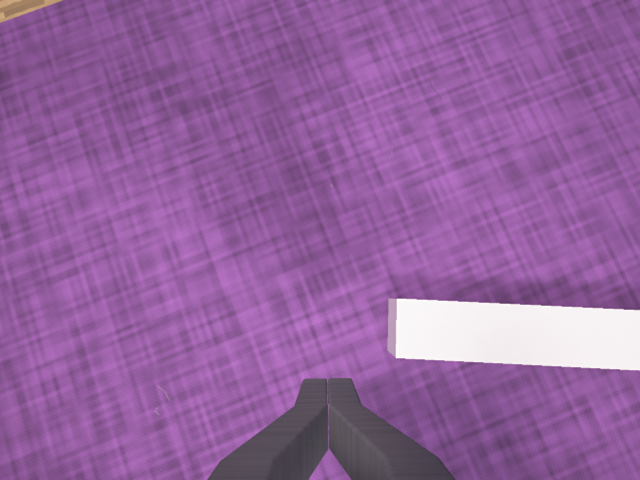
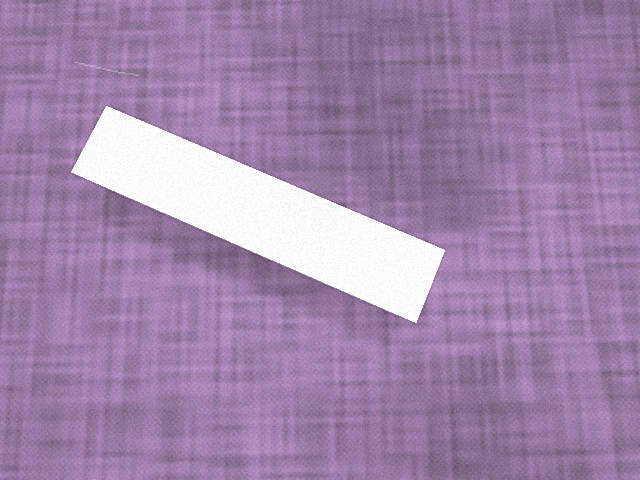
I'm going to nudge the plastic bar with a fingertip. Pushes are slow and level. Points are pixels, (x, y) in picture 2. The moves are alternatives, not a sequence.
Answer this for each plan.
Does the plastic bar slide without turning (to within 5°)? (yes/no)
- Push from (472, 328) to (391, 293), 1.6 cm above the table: yes
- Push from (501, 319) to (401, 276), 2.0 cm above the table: yes
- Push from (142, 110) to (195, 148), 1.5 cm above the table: yes
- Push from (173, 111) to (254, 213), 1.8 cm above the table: no
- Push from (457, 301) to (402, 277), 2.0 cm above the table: yes
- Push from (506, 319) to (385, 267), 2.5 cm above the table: yes
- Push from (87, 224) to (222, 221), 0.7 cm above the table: no
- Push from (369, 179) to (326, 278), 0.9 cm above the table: no
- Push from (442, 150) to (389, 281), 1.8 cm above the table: no
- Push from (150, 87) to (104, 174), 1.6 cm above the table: no
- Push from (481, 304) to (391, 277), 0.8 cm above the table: yes
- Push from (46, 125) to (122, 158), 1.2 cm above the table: yes
